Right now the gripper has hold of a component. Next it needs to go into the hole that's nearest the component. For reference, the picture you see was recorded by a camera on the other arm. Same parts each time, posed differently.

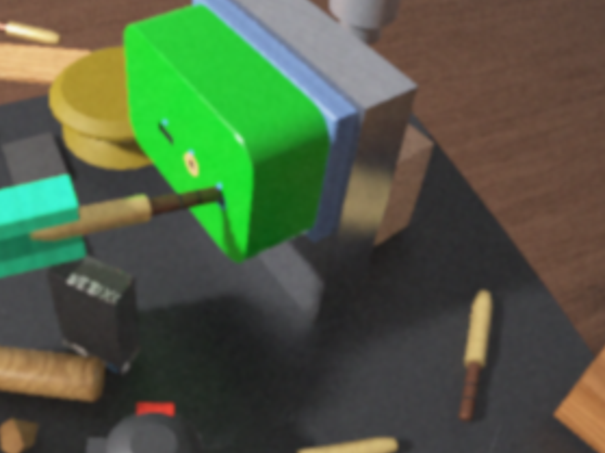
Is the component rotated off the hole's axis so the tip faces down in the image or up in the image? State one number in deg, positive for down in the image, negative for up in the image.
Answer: 10

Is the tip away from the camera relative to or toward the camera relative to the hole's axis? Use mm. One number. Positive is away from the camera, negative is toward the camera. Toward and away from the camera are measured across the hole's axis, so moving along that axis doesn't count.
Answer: -2.3

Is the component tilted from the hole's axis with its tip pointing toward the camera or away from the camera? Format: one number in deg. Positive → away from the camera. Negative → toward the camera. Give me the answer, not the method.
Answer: 8

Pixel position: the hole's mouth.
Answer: (219, 197)

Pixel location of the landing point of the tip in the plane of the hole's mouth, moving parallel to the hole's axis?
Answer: (220, 192)

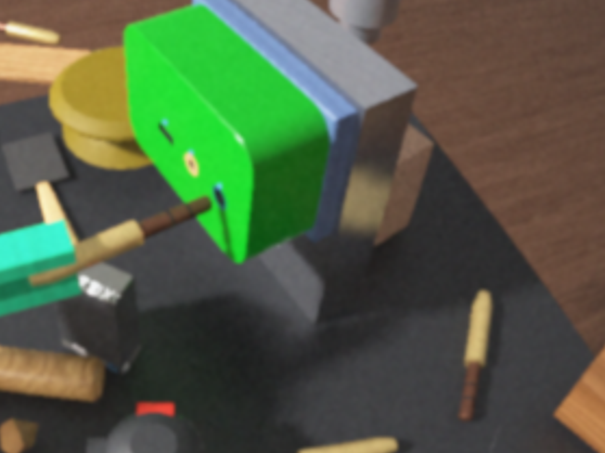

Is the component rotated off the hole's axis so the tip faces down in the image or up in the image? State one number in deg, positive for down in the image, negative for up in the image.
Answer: 0

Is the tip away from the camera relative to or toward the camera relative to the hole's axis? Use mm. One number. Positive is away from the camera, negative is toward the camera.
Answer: 0.0

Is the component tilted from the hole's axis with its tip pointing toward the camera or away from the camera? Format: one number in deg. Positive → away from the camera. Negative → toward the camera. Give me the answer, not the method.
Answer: 0

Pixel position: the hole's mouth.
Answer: (219, 197)

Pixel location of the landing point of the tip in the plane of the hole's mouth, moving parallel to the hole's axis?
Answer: (219, 197)
